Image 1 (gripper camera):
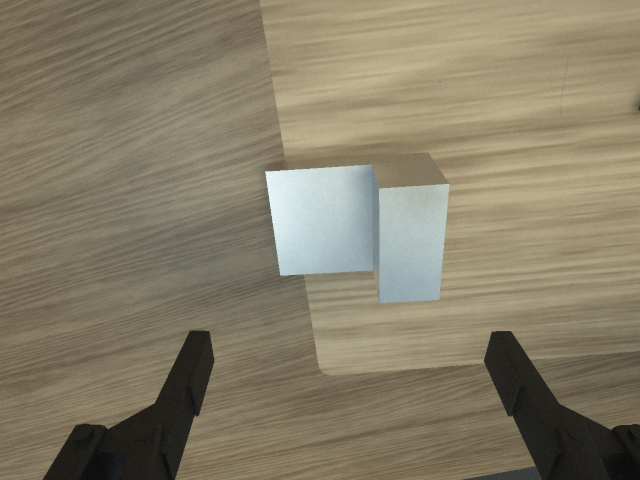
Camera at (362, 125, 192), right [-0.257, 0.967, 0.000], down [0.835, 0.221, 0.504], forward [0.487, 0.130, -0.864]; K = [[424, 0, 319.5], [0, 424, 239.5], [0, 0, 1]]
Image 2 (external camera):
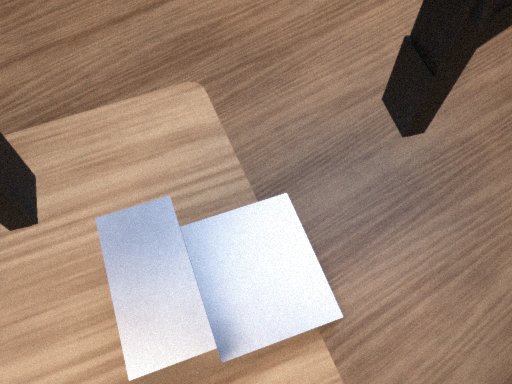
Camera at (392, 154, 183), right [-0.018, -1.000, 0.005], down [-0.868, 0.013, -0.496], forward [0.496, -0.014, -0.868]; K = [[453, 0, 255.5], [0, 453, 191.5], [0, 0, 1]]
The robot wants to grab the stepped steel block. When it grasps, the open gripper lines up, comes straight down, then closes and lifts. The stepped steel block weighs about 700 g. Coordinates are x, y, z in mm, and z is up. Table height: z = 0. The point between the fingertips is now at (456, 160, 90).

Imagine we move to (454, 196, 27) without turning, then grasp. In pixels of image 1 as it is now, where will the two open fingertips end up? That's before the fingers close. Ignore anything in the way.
(321, 259) and (514, 260)

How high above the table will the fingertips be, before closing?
27 mm

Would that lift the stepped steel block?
Yes.

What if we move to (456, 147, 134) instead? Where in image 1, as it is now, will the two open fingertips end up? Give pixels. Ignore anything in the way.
(115, 469) and (500, 470)

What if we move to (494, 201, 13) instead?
(310, 308) and (477, 308)
